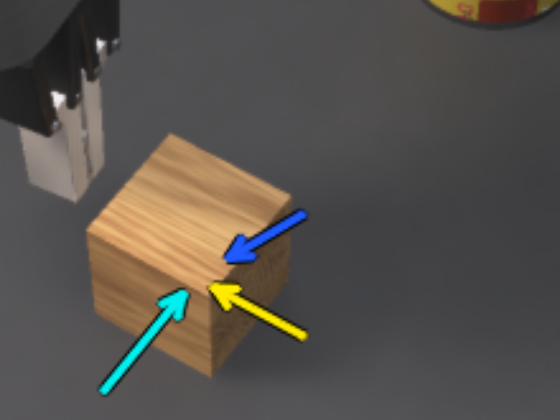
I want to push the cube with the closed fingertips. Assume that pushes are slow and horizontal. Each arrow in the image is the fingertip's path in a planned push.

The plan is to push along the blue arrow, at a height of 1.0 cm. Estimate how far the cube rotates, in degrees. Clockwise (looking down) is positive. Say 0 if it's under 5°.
0
